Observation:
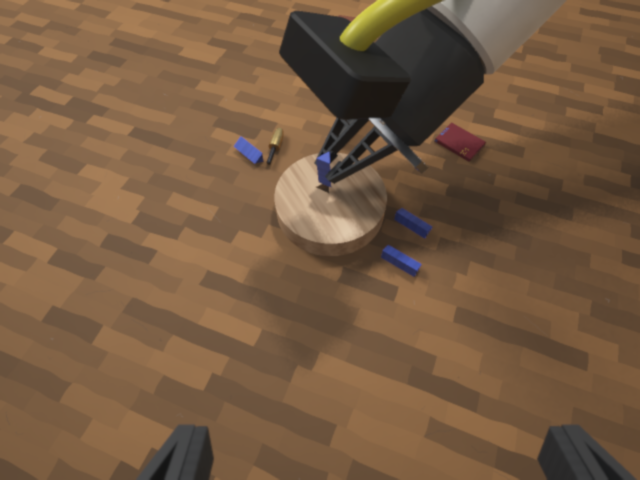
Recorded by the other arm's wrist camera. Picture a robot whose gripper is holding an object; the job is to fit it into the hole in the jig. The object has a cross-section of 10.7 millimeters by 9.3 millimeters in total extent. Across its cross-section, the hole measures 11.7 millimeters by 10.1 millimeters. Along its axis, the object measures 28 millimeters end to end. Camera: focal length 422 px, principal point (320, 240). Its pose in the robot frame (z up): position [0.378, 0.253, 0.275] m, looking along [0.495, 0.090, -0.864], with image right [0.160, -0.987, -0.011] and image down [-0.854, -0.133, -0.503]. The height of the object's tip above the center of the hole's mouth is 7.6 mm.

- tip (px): (326, 181)
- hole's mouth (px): (324, 187)
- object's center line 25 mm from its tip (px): (325, 160)
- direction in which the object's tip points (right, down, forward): [0.05, 0.48, 0.88]
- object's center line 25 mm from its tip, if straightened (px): (326, 159)
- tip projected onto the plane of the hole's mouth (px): (326, 188)
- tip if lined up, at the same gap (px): (324, 180)
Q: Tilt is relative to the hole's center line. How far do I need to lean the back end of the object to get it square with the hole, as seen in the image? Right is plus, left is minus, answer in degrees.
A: 2°
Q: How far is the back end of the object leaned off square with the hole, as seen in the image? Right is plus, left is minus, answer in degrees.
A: -2°
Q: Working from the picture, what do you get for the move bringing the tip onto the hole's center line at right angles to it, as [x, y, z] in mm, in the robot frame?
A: [0.8, 1.9, 0.0]
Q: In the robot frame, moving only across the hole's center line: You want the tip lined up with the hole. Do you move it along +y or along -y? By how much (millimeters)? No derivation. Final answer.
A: +y, 1.9 mm
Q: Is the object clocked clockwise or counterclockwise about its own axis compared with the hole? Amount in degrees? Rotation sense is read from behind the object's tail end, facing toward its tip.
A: counterclockwise, 2°
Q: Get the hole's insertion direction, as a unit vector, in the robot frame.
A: [0.00, 0.00, -1.00]
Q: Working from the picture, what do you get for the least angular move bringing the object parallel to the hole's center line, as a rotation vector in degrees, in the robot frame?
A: [2, 2, 0]
